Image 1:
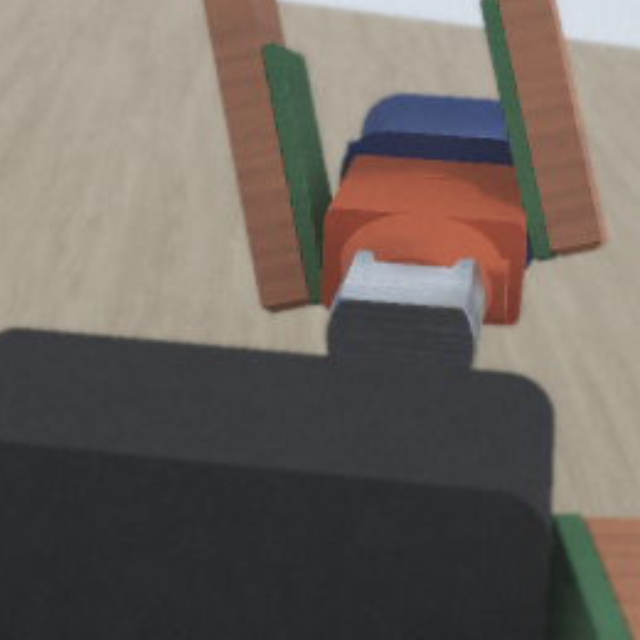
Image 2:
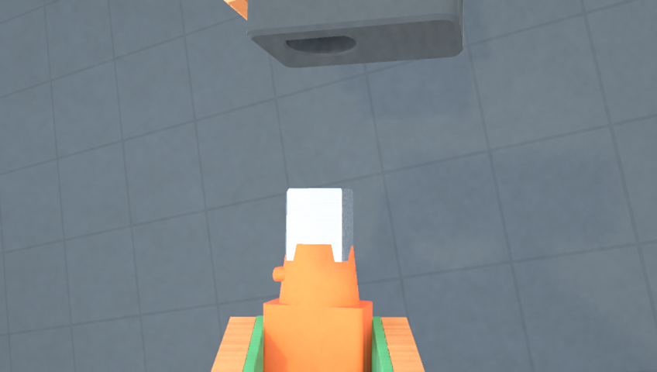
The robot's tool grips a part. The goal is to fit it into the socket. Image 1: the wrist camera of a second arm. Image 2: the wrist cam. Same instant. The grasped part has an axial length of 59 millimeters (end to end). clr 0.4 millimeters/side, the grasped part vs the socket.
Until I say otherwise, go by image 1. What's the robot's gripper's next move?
It's lined up and straight, so slide it straight in.

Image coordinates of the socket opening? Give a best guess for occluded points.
(359, 486)

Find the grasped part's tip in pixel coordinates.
(399, 343)

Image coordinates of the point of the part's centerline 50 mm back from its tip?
(445, 183)

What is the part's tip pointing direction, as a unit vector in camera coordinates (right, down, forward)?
[-0.14, 0.17, -0.97]

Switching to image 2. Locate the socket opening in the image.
(321, 45)

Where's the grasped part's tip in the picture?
(319, 189)

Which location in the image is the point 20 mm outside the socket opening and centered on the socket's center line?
(320, 153)

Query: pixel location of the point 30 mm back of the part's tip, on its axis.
(318, 358)

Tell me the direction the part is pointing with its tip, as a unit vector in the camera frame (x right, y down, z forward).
[0.01, -1.00, 0.07]

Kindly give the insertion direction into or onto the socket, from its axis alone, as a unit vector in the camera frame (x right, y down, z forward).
[0.01, -1.00, 0.07]

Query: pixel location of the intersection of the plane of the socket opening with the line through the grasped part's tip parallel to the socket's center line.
(321, 45)

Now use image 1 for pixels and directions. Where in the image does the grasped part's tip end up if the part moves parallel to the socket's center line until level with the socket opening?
(359, 484)

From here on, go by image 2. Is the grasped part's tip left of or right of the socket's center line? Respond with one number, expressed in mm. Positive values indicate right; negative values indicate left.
0.0
